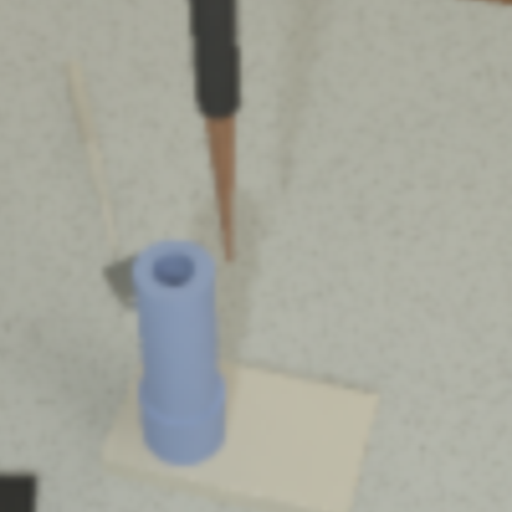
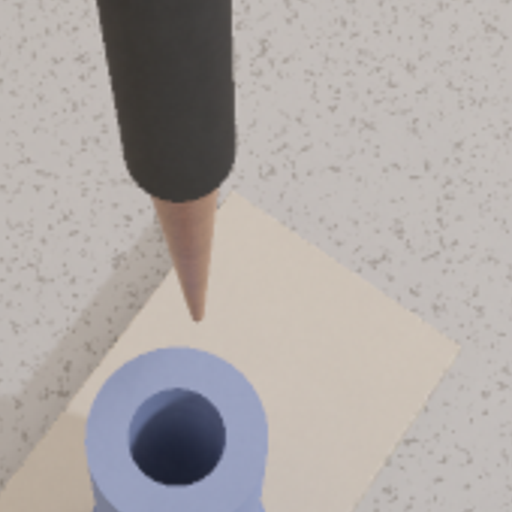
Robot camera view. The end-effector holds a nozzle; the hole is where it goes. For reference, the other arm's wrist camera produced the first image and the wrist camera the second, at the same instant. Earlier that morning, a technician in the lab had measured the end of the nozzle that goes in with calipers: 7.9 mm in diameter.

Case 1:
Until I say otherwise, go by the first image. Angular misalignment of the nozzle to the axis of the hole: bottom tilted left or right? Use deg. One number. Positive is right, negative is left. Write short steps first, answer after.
Bottom at (229, 261)
50 mm back along its center line: (219, 113)
If it were straight, that would be at (227, 117)
The difference has a component of 7.3 px left
At about 4.36 px/mm, that's 7.3 / 4.36 = 1.7 mm
Its top leans asin(1.7 / 50) = 2° that way, so its bottom points right
=> 2
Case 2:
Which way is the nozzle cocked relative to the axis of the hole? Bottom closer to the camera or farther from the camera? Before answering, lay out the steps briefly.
If it were straight, the nozzle would be seen about 41° from end-on
It's seen about 43° from end-on
Its top leans 43 - 41 = 2° farther from the camera, so its bottom points closer to the camera
=> Closer
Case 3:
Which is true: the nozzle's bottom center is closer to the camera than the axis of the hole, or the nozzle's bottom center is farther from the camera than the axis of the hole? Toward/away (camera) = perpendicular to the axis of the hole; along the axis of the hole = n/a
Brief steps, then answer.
The first image: bottom at (229, 261), hole at (173, 269)
The second image: bottom at (197, 315), hole at (177, 436)
Let g be the gap along the axis, d the offset away from the first image's camera, and s the offset to the right in the first image
s ≈ 14.2 mm
In the first image it looks 1.3 mm out along the axis: 0.65 g + 0.76 d - 0.03 s = 1.3
In the second image it looks 2.6 mm across the axis (right is positive): -0.95 d + 0.32 s = 2.6
Solving: g = 0.3 mm, d = 2.0 mm
=> Farther
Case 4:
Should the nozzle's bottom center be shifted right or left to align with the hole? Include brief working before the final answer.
Bottom at (229, 261), hole at (173, 269)
Gap along the axis ≈ 0.2 mm
Pushed straight in, it lands at (229, 261)
Its miss has a component of 55.7 px right
Scale that way ≈ 3.92 px/mm
Offset = 55.7 / 3.92 = 14.2 mm
=> Left
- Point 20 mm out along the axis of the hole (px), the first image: (170, 216)
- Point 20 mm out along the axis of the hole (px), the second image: (176, 387)
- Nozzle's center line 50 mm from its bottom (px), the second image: (181, 159)
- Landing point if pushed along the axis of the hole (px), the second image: (197, 315)
